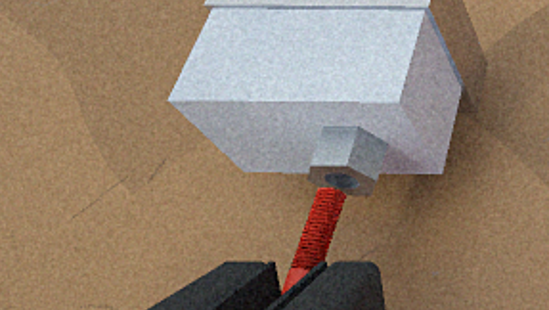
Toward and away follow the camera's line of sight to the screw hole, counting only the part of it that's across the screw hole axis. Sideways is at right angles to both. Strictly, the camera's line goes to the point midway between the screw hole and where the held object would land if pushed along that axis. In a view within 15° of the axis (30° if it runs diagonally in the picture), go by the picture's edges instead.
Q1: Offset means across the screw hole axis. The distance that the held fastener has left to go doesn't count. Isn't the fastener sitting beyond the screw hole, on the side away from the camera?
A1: Yes
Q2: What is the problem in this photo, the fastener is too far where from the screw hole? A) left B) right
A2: A
